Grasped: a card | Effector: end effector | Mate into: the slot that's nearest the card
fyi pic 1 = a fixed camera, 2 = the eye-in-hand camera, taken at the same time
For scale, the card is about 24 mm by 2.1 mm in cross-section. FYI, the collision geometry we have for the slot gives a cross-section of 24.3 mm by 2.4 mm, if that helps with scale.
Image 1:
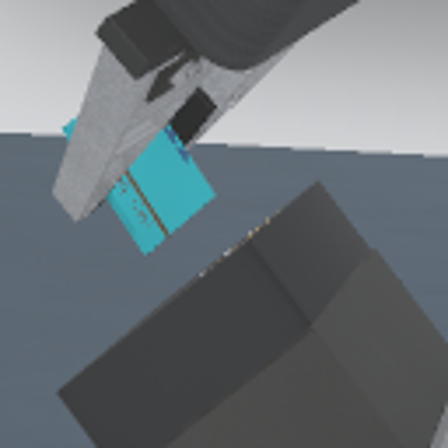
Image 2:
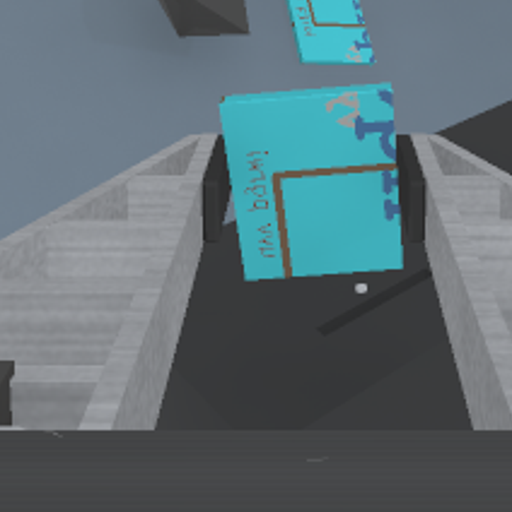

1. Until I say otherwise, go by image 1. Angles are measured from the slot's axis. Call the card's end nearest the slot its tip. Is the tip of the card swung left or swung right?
It's swung left.
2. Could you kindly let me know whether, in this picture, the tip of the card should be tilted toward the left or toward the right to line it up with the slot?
The tip should be tilted toward the right.
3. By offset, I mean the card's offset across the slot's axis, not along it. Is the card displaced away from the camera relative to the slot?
No
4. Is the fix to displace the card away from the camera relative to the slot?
Yes
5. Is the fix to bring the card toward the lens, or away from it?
Away from the lens, 11.4 mm.
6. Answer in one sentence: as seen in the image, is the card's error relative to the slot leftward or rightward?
Its error is leftward.
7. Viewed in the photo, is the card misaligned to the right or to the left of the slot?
Left
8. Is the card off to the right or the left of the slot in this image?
The left
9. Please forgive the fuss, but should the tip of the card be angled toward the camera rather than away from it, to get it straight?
Yes
